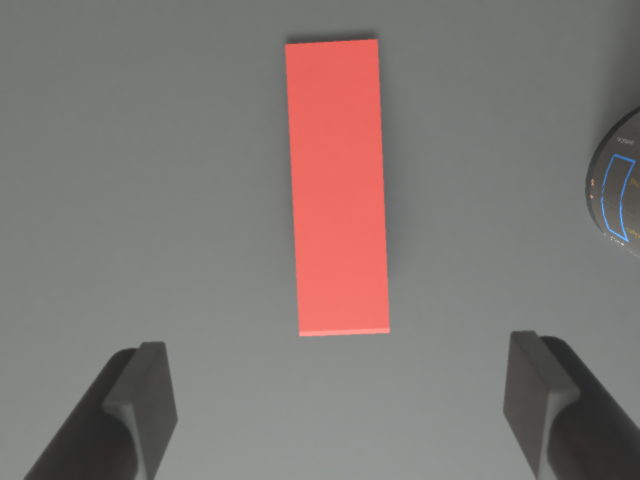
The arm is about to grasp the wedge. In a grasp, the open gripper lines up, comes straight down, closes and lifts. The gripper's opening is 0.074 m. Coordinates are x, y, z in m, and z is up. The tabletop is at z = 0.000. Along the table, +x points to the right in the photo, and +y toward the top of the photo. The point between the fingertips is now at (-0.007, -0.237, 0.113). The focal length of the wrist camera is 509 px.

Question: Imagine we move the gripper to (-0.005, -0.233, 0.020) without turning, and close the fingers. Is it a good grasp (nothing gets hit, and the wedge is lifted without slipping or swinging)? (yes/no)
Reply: yes

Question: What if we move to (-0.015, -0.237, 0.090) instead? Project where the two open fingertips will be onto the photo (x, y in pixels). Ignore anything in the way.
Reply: (169, 330) and (449, 321)

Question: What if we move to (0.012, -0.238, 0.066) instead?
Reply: (278, 293) and (518, 286)
